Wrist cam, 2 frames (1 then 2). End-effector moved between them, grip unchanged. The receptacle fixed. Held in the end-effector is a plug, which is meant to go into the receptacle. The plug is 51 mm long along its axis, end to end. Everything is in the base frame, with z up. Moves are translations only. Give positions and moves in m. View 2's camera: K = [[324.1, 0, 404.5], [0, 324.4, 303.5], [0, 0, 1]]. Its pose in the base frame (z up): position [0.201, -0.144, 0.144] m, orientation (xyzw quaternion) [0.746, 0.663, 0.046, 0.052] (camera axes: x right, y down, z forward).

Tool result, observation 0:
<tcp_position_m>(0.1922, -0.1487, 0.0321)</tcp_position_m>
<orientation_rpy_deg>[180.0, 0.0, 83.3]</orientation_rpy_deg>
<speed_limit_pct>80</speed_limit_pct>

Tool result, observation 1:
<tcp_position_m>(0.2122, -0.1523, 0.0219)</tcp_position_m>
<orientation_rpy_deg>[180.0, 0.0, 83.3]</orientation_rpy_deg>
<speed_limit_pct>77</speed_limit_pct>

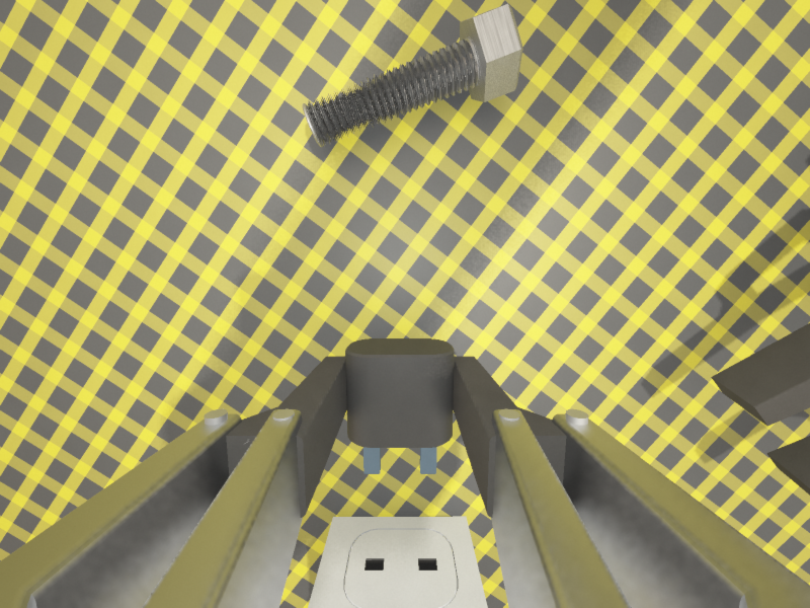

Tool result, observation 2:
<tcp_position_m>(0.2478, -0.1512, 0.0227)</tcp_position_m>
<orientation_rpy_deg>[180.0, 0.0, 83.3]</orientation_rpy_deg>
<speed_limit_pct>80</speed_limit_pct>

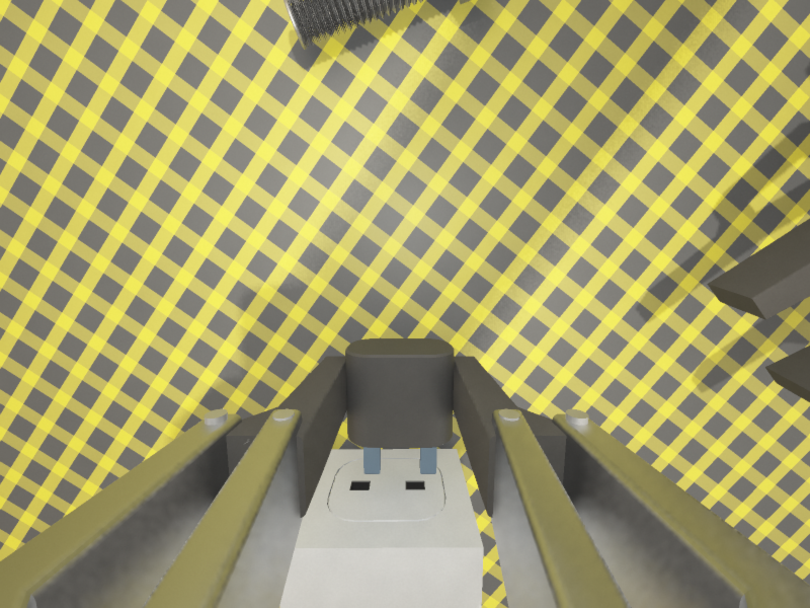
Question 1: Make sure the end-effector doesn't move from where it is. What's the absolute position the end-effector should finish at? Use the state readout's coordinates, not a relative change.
(0.2478, -0.1512, 0.0227)
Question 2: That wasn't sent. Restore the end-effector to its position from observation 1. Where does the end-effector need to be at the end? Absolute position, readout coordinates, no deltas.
(0.2122, -0.1523, 0.0219)
